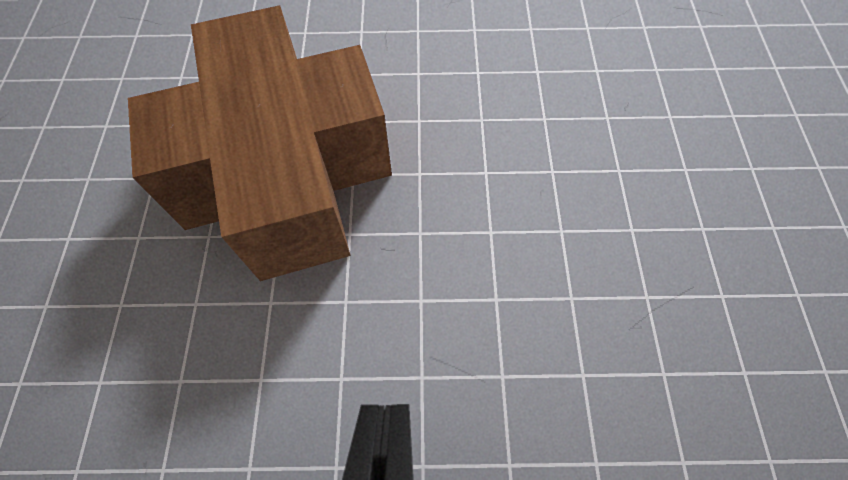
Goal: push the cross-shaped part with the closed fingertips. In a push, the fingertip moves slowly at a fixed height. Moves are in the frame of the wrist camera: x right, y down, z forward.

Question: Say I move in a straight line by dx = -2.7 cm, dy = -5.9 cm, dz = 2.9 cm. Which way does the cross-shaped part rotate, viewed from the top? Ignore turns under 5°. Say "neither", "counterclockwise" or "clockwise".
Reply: neither
